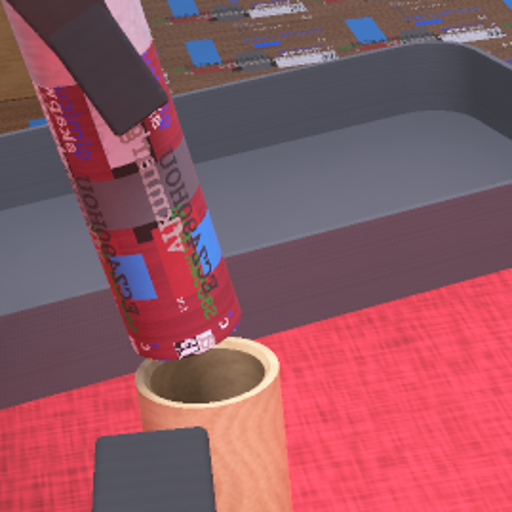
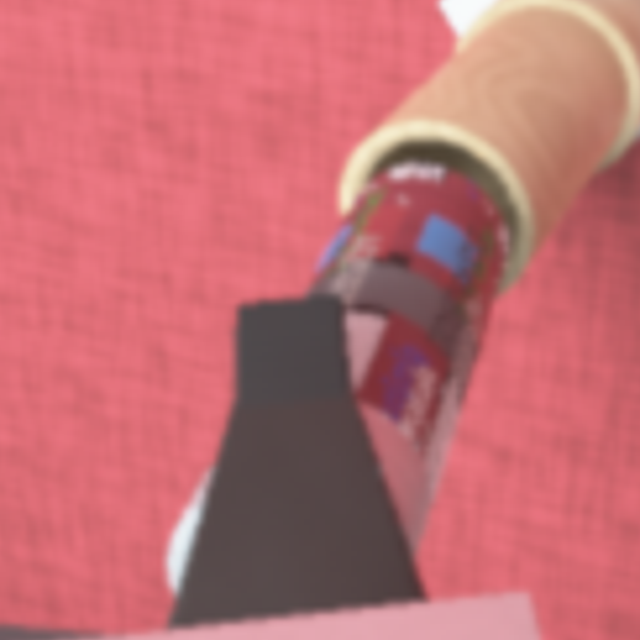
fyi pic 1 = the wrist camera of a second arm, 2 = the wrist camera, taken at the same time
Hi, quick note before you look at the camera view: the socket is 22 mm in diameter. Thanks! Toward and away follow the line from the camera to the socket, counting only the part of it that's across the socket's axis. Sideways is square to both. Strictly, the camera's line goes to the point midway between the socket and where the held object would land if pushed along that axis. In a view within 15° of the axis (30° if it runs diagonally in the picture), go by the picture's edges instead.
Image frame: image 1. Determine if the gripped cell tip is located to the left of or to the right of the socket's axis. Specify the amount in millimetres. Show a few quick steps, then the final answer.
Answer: Tip at (187, 329), socket at (206, 371)
Gap along the axis ≈ 10.7 mm
Pushed straight in, it lands at (193, 379)
Its miss has a component of 14.2 px left
Scale that way ≈ 5.31 px/mm
Offset = 14.2 / 5.31 = 2.7 mm
=> Left, 2.7 mm
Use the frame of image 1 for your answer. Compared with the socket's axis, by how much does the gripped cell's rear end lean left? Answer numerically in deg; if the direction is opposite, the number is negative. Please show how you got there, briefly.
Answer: Tip at (187, 329)
30 mm back along its center line: (136, 185)
If it were straight, that would be at (167, 176)
The difference has a component of 32.0 px left
At about 5.77 px/mm, that's 32.0 / 5.77 = 5.5 mm
Its rear end leans asin(5.5 / 30) = 11° that way, so its tip points right
=> 11
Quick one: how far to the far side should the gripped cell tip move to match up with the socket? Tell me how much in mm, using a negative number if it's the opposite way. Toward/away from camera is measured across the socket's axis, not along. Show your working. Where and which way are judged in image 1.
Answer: Image 1: tip at (187, 329), socket at (206, 371)
Image 2: tip at (426, 240), socket at (435, 217)
Let g be the gap along the axis, d the offset away from image 1's camera, and s the offset to the right in image 1
s ≈ -2.7 mm
In image 1 it looks 8.1 mm out along the axis: 0.88 g + 0.48 d = 8.1
In image 2 it looks 1.0 mm across the axis (right is positive): 0.5 d - 0.87 s = 1.0
Solving: g = 10.7 mm, d = -2.7 mm
=> 2.7
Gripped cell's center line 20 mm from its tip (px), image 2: (395, 315)
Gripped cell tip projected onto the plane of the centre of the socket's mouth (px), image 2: (455, 205)
